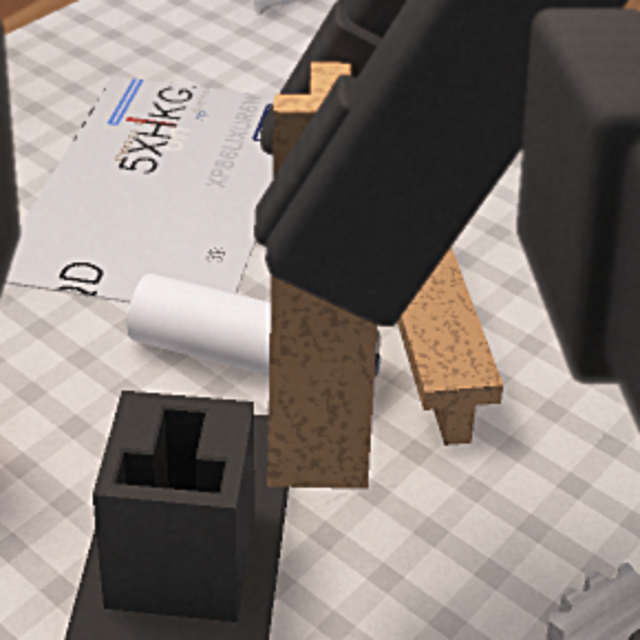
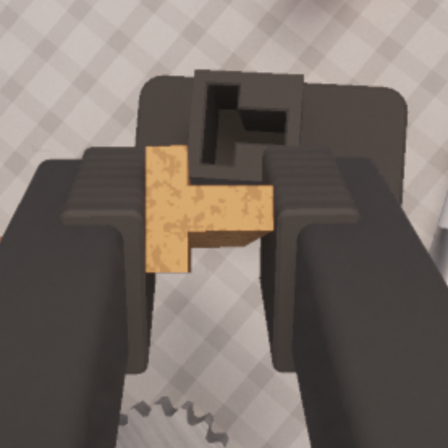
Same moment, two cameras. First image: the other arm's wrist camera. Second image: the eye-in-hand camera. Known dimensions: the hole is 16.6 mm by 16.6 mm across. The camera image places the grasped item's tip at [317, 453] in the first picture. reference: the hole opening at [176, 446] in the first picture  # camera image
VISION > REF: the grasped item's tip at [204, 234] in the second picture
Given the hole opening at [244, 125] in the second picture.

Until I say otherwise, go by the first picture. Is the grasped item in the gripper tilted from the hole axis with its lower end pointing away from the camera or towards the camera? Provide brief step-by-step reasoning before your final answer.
If it were straight, the grasped item would be seen about 42° from end-on
It's seen about 49° from end-on
Its back end leans 49 - 42 = 7° away from the camera, so its lower end points towards the camera
Answer: Towards
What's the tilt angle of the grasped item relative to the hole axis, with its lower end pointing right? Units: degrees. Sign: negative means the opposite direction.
-1
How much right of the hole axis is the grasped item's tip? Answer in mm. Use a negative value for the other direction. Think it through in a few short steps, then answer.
Lower end at [317, 453], hole at [176, 446]
Gap along the axis ≈ 7.3 mm
Pushed straight in, it lands at [316, 486]
Its miss has a component of 139.6 px right
Scale that way ≈ 6.3 px/mm
Offset = 139.6 / 6.3 = 22.2 mm
Answer: 22.2
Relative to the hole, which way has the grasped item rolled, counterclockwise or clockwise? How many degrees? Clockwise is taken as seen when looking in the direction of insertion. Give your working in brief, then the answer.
Across its lower end, its midline runs from [268, 452] to [366, 455]
Matched to the hole, that would run from [268, 449] to [366, 458]
So it's rolled about 5° counterclockwise
Answer: Counterclockwise, 5°
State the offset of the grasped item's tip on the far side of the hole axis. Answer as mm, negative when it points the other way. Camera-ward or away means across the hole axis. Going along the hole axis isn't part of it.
-8.6
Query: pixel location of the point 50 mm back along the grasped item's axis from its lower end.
[328, 168]
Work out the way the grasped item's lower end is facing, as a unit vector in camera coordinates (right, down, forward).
[-0.01, 0.89, 0.45]
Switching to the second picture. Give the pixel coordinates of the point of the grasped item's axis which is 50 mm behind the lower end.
[208, 215]
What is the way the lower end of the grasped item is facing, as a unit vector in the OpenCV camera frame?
[-0.02, 0.08, 1.00]
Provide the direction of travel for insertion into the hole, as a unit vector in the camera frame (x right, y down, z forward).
[0.11, 0.09, 0.99]
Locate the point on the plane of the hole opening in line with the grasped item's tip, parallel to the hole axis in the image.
[208, 236]
